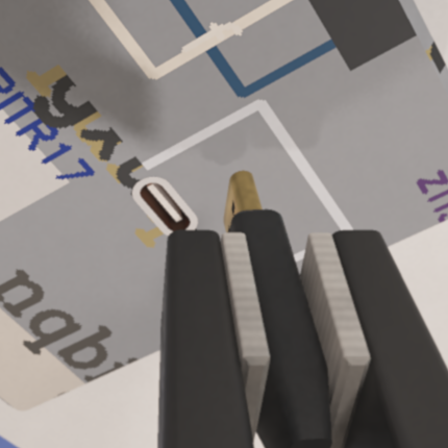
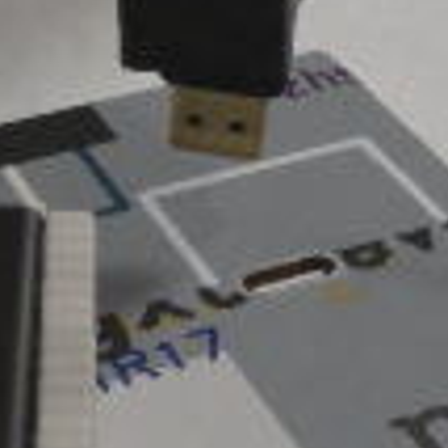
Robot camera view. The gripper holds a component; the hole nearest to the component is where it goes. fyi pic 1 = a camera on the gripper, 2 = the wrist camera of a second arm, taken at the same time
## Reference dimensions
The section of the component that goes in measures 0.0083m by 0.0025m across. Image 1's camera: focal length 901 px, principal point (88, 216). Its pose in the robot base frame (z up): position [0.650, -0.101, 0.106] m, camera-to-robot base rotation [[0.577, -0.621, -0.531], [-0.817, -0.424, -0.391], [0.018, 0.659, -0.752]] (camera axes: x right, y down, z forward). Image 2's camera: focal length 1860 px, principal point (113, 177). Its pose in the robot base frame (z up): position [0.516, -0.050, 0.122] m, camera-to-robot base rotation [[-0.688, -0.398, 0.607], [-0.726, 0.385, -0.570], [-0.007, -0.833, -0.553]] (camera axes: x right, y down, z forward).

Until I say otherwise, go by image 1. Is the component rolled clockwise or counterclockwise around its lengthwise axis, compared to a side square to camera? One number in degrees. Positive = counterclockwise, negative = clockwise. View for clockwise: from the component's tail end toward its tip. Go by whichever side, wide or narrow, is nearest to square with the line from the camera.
-17
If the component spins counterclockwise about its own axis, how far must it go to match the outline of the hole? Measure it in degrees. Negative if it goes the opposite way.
35
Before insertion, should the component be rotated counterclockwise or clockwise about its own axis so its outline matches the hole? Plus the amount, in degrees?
Counterclockwise, 35°
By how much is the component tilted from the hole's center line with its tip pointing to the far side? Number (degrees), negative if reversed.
-4
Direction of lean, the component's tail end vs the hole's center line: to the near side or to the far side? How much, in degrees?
Far side, 4°
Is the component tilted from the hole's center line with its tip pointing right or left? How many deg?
Left, 2°
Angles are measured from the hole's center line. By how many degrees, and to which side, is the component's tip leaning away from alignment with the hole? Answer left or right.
2 degrees, left
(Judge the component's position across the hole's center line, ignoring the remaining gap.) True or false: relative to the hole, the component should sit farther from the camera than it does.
True
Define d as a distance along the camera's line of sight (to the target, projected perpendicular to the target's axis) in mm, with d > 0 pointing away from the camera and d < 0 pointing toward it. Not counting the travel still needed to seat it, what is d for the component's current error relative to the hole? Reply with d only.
-6.2
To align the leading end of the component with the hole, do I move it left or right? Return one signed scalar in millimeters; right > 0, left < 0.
-8.1
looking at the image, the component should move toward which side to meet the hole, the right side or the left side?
the left side
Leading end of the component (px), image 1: (237, 197)
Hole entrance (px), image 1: (165, 207)
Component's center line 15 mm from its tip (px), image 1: (266, 308)
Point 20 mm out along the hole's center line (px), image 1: (181, 336)
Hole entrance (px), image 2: (289, 274)
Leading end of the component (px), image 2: (214, 150)
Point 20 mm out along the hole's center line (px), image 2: (300, 72)
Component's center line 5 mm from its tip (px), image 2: (220, 100)
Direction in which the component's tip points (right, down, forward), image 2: [-0.07, 0.85, 0.53]
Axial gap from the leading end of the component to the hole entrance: 7.5 mm
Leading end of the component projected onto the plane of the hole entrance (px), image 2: (212, 221)
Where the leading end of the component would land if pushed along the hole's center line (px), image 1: (228, 154)
